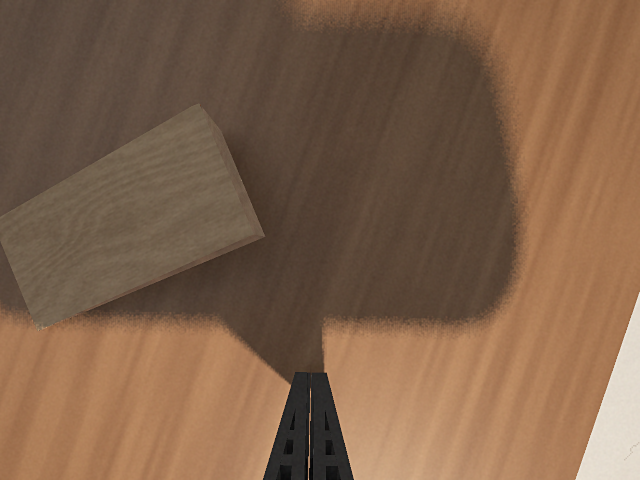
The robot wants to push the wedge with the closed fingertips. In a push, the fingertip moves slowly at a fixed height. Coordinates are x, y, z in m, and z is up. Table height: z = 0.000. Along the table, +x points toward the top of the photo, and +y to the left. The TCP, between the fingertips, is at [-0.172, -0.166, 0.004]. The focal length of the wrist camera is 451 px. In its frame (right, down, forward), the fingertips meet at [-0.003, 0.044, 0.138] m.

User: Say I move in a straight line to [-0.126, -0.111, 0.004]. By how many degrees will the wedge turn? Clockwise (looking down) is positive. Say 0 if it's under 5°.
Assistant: 30
